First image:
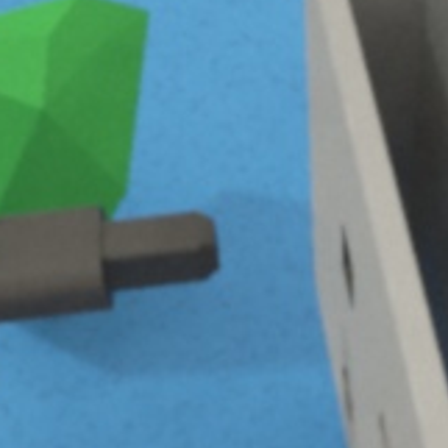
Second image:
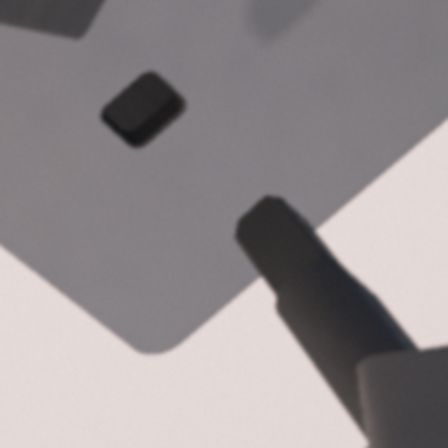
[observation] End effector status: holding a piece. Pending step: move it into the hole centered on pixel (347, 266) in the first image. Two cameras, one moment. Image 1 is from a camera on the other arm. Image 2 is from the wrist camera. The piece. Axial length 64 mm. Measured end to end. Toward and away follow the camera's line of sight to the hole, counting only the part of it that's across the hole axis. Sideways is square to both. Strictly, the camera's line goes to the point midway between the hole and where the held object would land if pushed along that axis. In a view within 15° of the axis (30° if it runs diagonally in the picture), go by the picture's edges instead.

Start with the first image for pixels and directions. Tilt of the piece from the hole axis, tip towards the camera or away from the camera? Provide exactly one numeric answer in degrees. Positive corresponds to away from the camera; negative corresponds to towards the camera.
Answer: -3

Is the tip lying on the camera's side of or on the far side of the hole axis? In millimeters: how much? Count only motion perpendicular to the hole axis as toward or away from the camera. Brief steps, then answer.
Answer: The first image: tip at [217, 244], hole at [347, 266]
The second image: tip at [262, 217], hole at [144, 110]
Let g be the gap along the axis, d the offset away from the first image's camera, and s the offset downward in the first image
s ≈ -5.0 mm
In the first image it looks 16.6 mm out along the axis: 0.99 g + 0.11 d = 16.6
In the second image it looks 4.8 mm across the axis (right is positive): 0.86 d + 0.51 s = 4.8
Solving: g = 15.8 mm, d = 8.5 mm
Final answer: far side, 8.5 mm

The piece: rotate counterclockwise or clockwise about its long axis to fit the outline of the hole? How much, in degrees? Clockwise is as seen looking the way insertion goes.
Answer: clockwise, 1°
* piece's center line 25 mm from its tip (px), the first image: [28, 266]
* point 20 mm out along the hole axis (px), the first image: [189, 287]
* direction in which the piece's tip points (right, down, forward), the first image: [0.99, -0.12, 0.00]
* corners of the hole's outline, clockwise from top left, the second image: [98, 114], [150, 69], [188, 106], [137, 150]
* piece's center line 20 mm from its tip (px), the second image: [356, 342]
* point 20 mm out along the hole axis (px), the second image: [210, 216]
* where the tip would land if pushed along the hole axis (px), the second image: [207, 136]
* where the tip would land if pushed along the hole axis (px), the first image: [335, 228]

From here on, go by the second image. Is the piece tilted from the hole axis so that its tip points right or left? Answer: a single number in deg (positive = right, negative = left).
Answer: -3

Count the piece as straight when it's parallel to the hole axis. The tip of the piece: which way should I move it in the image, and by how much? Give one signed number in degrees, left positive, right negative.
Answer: -3°

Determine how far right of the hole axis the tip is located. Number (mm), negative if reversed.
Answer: 4.6

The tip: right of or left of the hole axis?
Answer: right
